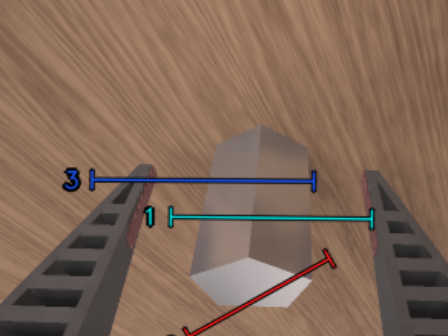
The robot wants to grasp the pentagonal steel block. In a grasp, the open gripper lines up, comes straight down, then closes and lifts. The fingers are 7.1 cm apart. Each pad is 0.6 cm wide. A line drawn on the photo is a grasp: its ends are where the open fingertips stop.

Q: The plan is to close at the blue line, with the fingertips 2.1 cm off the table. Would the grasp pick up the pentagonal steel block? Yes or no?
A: No
